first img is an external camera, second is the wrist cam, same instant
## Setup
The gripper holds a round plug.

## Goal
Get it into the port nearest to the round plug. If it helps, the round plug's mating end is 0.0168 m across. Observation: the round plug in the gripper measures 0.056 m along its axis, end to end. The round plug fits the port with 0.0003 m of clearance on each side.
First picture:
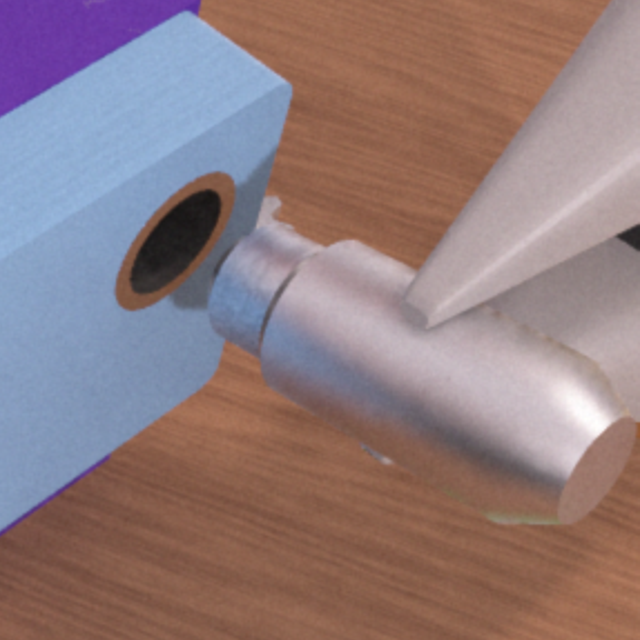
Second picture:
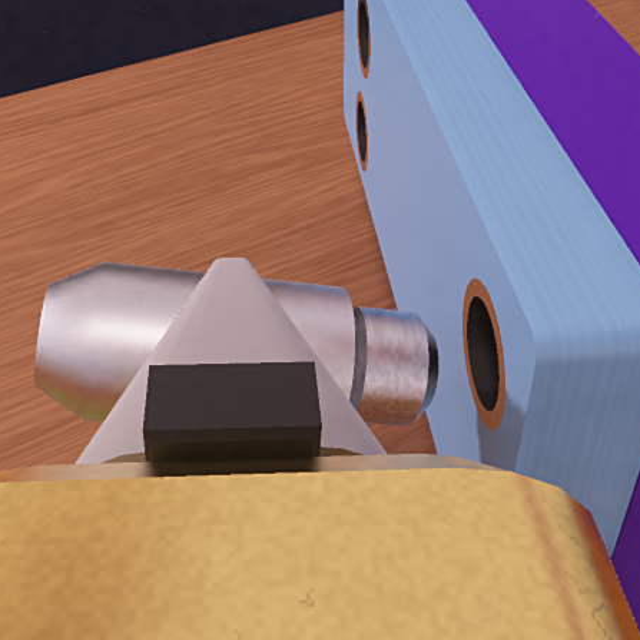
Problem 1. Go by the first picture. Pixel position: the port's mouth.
(175, 242)
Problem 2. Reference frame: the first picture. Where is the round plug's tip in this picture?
(238, 274)
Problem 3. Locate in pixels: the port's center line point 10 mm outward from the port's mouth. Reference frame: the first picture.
(228, 285)
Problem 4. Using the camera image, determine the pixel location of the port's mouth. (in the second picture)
(482, 353)
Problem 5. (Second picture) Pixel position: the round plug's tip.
(424, 369)
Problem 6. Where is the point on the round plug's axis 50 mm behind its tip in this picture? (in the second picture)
(83, 338)
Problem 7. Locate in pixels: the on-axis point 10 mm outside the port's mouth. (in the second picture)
(417, 358)
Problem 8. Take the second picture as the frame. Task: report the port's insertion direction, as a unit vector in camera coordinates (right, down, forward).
[1.00, -0.07, 0.05]
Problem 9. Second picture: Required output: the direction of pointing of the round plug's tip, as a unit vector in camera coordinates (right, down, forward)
[0.97, 0.12, 0.19]
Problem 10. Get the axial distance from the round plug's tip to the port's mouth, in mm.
10 mm
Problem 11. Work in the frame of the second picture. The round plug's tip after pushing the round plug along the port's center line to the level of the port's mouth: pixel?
(486, 364)
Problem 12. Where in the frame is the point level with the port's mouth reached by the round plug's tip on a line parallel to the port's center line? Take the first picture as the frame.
(188, 234)
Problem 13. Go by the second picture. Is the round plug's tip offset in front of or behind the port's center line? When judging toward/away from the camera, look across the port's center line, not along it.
in front
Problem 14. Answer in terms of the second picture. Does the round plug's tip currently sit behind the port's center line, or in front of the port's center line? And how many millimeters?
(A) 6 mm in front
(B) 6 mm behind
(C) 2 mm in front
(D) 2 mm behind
C
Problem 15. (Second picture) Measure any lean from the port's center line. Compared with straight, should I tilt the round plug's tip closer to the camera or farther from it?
Closer to the camera.
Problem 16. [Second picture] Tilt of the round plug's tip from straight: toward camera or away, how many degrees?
Away, 10°
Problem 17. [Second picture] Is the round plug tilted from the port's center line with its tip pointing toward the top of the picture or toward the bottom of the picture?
down
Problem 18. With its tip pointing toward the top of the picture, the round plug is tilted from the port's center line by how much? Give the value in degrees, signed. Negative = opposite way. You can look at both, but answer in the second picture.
-10
